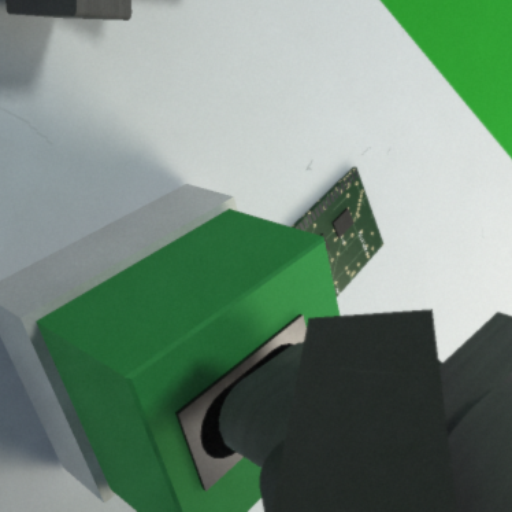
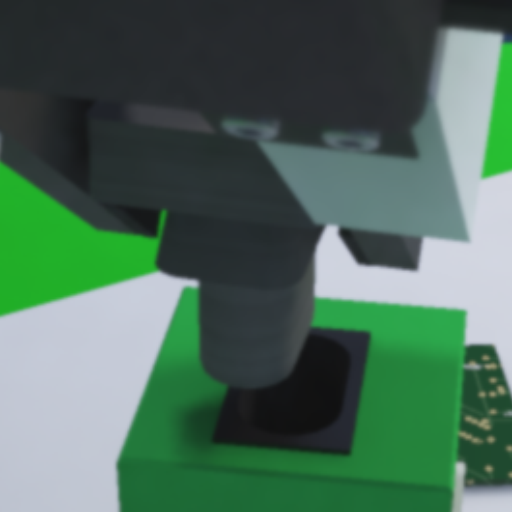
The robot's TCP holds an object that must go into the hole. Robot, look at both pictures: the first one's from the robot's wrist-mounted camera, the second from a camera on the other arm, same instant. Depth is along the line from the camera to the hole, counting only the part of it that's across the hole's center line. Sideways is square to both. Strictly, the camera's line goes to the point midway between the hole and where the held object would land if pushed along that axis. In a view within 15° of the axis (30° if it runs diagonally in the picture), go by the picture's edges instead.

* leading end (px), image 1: (271, 391)
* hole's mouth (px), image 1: (257, 398)
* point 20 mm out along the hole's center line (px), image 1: (326, 436)
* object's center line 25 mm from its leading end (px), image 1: (367, 441)
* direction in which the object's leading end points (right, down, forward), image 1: [-0.78, -0.16, 0.61]
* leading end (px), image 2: (258, 341)
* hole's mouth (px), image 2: (295, 381)
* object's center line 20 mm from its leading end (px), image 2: (259, 223)
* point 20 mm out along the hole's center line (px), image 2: (298, 267)
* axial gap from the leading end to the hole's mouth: 7.0 mm
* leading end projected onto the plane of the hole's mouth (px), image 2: (258, 380)
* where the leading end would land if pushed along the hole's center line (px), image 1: (248, 379)
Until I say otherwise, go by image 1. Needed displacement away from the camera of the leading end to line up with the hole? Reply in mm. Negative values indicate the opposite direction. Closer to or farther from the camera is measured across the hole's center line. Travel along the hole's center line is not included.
5.2
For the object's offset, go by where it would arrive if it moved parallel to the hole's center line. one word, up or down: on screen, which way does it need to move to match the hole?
down
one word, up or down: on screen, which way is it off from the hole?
up
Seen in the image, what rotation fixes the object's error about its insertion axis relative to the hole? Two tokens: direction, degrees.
anticlockwise 5
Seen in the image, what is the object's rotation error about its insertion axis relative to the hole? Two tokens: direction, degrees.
clockwise 5
